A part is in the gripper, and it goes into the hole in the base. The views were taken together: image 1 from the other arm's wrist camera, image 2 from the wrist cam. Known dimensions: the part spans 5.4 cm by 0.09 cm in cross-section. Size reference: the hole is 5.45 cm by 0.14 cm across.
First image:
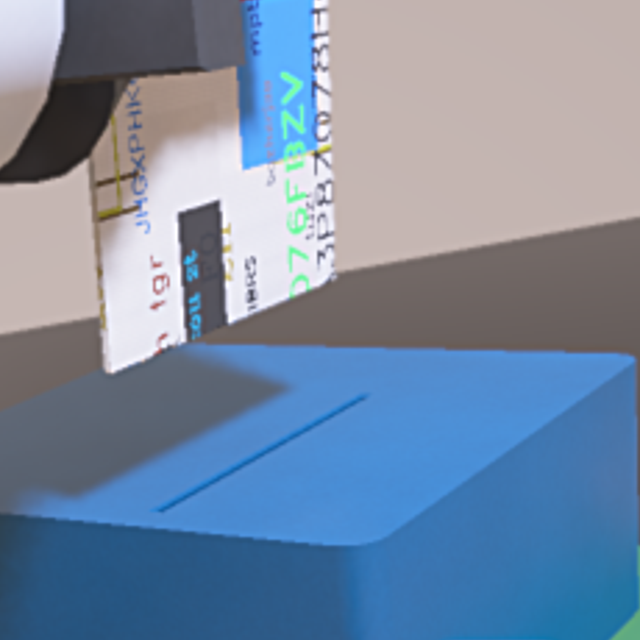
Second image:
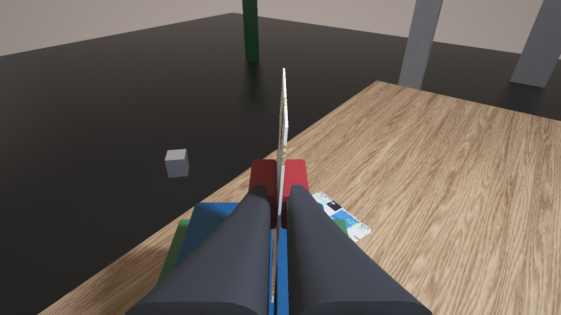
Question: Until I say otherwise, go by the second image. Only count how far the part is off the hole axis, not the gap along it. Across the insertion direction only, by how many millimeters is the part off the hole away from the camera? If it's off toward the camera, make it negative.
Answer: -4.7 mm
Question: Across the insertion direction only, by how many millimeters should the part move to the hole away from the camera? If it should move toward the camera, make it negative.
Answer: +4.7 mm
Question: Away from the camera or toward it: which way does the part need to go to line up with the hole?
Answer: away
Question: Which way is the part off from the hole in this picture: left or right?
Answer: left
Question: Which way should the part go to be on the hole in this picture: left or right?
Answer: right
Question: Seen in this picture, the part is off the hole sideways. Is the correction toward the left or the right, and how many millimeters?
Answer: Toward the right, 1.2 mm
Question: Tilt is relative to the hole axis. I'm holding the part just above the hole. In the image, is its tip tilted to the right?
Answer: No
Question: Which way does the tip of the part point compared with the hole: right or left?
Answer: Left
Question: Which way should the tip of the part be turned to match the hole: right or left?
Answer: Right
